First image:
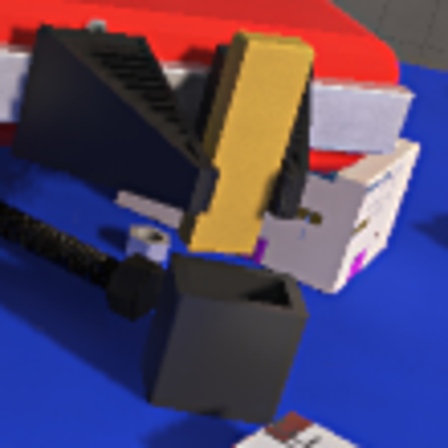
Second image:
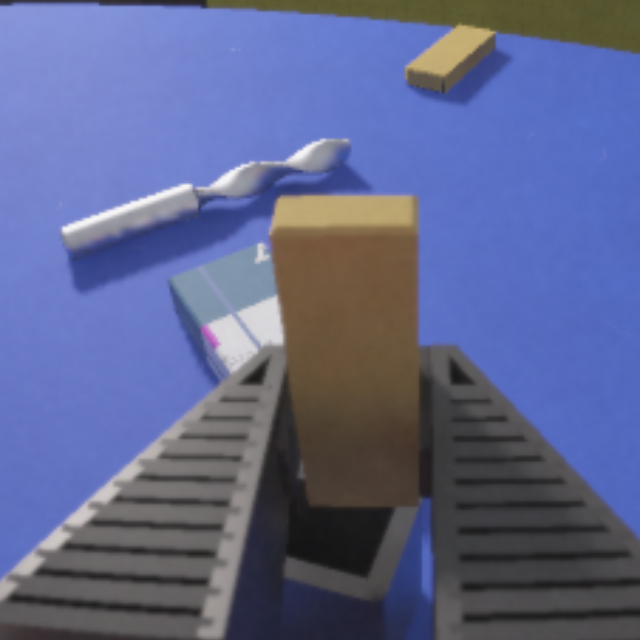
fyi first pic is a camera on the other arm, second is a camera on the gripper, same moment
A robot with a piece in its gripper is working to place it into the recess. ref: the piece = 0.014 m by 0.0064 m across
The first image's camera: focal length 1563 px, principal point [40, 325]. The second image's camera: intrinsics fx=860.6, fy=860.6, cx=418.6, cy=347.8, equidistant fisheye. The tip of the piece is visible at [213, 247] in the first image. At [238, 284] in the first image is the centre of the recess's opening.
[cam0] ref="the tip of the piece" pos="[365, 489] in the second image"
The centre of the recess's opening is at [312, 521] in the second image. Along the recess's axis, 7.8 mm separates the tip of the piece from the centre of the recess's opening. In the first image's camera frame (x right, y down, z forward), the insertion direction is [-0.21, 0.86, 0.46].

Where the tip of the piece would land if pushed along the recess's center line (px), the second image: [367, 523]
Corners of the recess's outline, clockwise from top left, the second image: [262, 468], [397, 502], [367, 579], [225, 538]
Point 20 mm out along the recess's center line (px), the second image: [296, 424]

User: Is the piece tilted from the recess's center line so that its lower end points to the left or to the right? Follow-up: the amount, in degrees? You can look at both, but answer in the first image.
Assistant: 0.0°

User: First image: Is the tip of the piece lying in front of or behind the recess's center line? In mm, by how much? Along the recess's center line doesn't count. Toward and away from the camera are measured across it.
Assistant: 4 mm in front

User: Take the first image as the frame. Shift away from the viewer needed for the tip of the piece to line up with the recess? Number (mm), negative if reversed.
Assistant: 4
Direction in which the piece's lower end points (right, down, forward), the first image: [-0.21, 0.86, 0.46]
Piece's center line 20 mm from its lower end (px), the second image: [357, 381]

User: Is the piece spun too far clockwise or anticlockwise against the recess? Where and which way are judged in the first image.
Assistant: anticlockwise

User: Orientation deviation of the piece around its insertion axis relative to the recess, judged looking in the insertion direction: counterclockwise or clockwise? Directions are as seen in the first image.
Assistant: counterclockwise
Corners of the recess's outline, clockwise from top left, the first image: [185, 260], [282, 278], [293, 308], [192, 289]
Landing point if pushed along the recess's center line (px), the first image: [203, 281]
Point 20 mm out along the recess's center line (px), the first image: [266, 194]
